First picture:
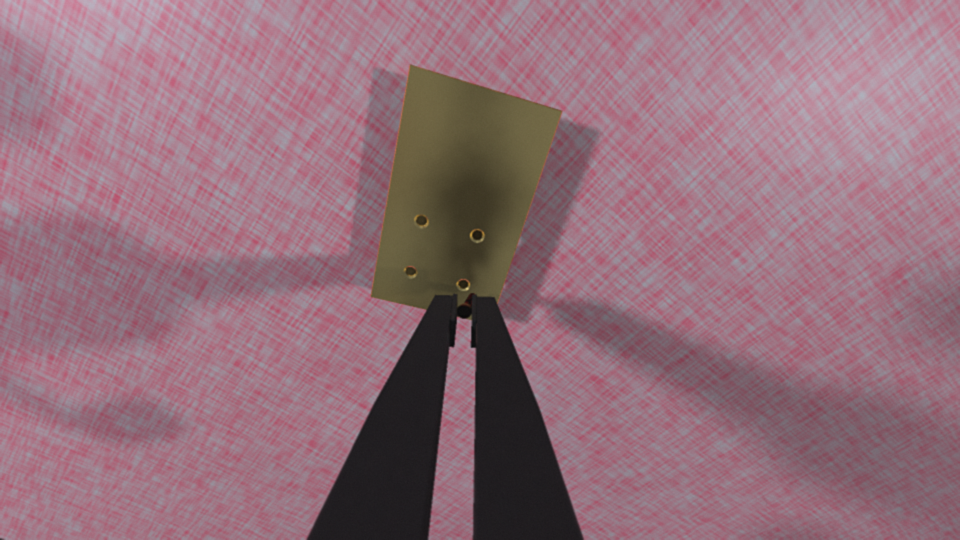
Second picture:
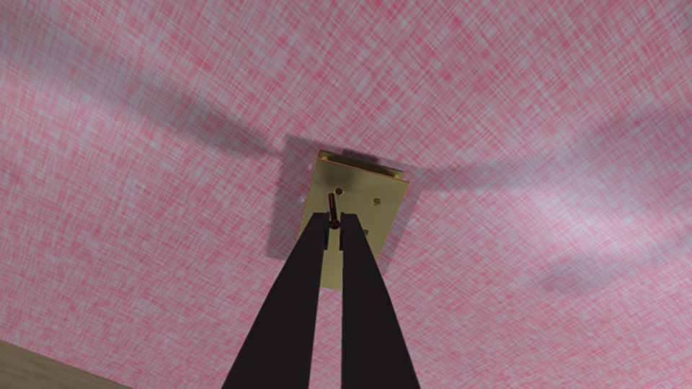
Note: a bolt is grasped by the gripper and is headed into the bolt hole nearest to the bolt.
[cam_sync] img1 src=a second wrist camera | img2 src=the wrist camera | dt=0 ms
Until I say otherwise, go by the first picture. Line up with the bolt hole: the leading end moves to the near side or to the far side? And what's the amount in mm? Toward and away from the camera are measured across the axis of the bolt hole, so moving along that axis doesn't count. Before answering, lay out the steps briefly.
The first picture: leading end at (472, 296), bolt hole at (463, 285)
The second picture: leading end at (331, 195), bolt hole at (338, 192)
Let g be the gap along the axis, d the offset away from the first picture's camera, and s the offset to the right in the first picture
s ≈ 4.8 mm
In the first picture it looks 5.1 mm out along the axis: 0.46 g + 0.89 d - 0.03 s = 5.1
In the second picture it looks 2.0 mm out along the axis: 0.44 g - 0.9 d - 0.01 s = 2.0
Solving: g = 8.1 mm, d = 1.7 mm
So: Near side, 1.7 mm
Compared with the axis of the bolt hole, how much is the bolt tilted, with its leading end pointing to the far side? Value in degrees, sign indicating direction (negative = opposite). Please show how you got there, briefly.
If it were straight, the bolt would be seen about 29° from end-on
It's seen about 15° from end-on
Its back end leans 29 - 15 = 14° to the near side, so its leading end points to the far side
So: 14
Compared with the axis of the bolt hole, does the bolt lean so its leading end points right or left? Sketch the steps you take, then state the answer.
Leading end at (472, 296)
20 mm back along its center line: (466, 307)
If it were straight, that would be at (471, 319)
The difference has a component of 6.2 px left
At about 2.35 px/mm, that's 6.2 / 2.35 = 2.6 mm
Its back end leans asin(2.6 / 20) = 7° that way, so its leading end points right
So: Right
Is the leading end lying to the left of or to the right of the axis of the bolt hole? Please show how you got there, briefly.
Leading end at (472, 296), bolt hole at (463, 285)
Gap along the axis ≈ 8.2 mm
Pushed straight in, it lands at (472, 288)
Its miss has a component of 9.7 px right
Scale that way ≈ 2.02 px/mm
Offset = 9.7 / 2.02 = 4.8 mm
So: Right
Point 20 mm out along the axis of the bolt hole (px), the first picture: (461, 305)
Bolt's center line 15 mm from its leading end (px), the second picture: (333, 211)
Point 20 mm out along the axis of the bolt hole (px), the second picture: (338, 206)
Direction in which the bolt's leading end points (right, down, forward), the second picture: [-0.12, -0.67, 0.74]
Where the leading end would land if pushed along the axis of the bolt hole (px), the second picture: (331, 189)
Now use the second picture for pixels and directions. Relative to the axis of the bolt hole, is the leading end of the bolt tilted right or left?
Left
